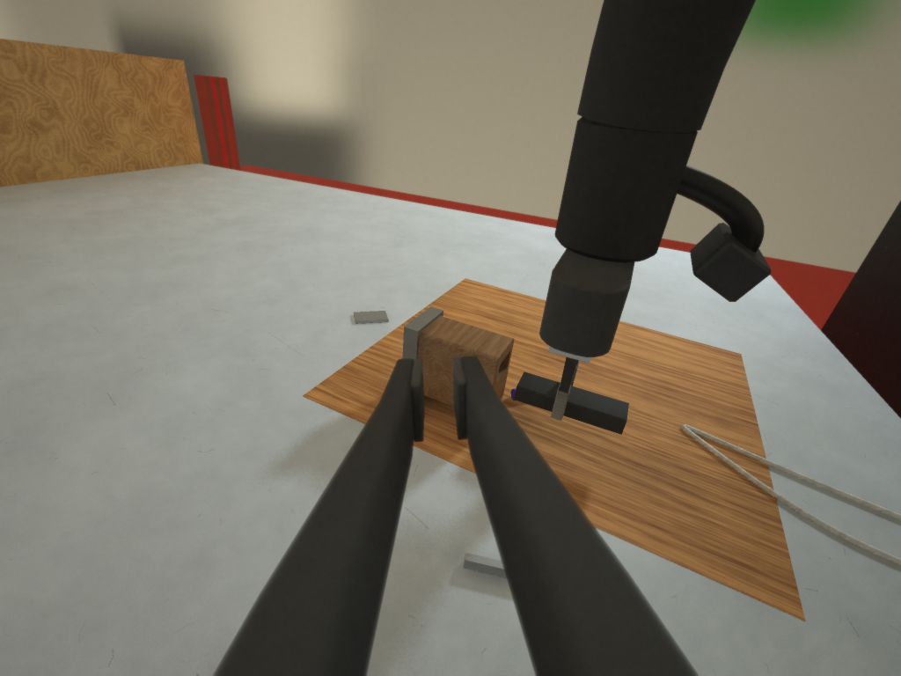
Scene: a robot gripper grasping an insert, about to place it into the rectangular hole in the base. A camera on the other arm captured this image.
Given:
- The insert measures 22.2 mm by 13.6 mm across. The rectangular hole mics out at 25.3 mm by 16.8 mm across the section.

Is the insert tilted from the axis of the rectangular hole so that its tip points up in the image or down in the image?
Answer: down
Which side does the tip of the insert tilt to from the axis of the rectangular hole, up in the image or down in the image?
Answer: down
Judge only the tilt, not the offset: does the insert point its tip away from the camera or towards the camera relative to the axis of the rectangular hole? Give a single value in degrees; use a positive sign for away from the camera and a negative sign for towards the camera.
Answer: -1.1
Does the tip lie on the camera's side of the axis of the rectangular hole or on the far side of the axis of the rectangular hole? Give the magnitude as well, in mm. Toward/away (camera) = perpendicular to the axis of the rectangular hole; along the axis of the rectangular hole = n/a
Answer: Unclear from this view: somewhere between 4.0 mm to the far side and 20.0 mm to the far side. A closer look or another angle would help.
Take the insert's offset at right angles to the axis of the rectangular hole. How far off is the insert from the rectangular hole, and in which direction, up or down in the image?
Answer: 10.0 mm down
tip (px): [519, 385]
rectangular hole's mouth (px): [503, 366]
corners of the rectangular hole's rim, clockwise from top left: [510, 349], [507, 367], [496, 383], [499, 365]
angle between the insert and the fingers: 90.0 deg
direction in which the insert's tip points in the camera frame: [-0.91, -0.27, 0.32]
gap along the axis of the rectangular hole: 14.7 mm
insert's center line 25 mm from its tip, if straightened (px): [550, 396]
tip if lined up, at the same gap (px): [522, 372]
